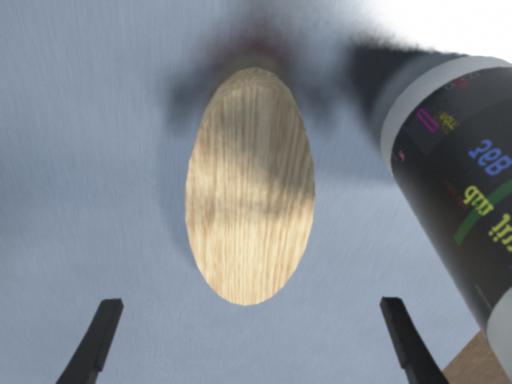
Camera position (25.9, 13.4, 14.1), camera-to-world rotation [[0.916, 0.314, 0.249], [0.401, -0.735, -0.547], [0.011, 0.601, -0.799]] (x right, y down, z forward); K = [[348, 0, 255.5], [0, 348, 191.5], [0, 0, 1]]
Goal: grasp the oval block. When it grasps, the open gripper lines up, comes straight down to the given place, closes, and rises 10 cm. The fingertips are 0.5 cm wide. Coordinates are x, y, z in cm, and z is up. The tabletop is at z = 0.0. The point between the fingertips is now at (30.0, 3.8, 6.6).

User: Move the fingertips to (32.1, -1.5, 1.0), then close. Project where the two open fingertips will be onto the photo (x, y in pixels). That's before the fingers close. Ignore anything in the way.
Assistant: (170, 279) and (327, 278)

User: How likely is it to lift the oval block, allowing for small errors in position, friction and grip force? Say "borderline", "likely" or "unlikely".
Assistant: borderline

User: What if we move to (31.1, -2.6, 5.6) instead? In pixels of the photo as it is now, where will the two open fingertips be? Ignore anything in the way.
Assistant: (126, 363) and (314, 362)

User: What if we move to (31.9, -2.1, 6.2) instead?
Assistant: (141, 375) and (336, 373)

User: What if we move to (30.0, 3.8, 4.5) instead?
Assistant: (138, 256) and (364, 255)

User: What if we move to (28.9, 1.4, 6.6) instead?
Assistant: (81, 330) and (319, 328)
